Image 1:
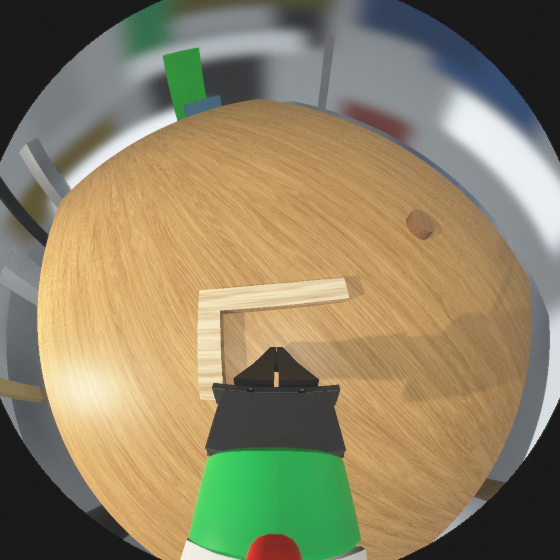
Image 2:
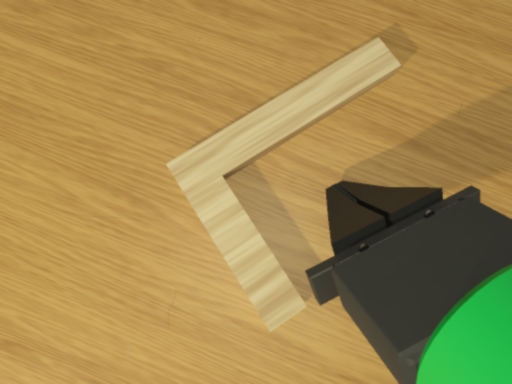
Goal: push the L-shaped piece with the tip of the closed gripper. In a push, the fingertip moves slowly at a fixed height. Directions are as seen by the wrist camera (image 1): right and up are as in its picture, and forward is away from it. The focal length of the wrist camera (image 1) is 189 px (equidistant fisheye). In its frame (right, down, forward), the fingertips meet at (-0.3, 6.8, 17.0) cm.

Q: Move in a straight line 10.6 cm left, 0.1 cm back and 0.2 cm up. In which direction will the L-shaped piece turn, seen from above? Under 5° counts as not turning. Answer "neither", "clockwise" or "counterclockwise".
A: clockwise

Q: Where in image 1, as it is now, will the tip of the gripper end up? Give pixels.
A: (175, 343)

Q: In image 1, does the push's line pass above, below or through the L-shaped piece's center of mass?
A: Below it
